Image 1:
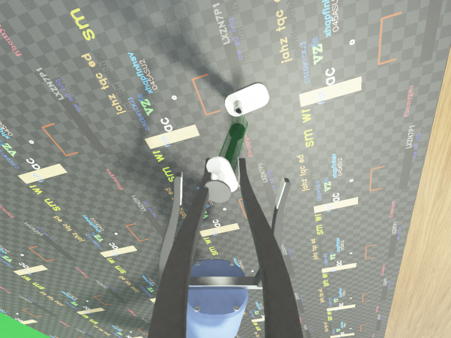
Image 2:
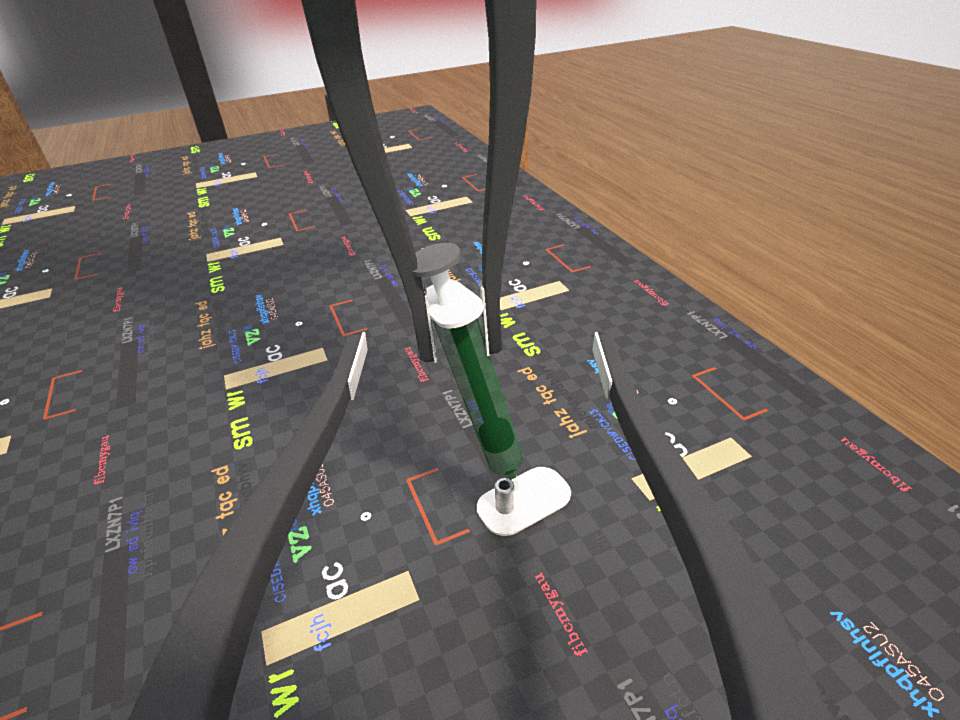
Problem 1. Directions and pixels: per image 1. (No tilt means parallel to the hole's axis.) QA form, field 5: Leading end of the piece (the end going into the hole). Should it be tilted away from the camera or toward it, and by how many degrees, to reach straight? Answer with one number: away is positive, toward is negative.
-4°

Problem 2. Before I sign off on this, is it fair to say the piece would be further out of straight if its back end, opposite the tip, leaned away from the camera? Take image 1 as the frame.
No

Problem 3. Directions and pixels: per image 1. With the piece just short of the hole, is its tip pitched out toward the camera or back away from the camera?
Back away from the camera

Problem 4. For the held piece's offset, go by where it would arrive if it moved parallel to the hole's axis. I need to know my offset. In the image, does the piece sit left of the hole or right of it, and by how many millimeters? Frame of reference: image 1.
Right of it, 2.9 mm

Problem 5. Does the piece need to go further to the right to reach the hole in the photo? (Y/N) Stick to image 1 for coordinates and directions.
N

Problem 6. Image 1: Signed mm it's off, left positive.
-2.9 mm

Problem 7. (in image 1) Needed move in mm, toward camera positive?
4.2 mm

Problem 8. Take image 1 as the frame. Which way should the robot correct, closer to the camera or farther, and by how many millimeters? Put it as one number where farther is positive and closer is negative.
-4.2 mm

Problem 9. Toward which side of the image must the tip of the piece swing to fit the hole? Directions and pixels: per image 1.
Left
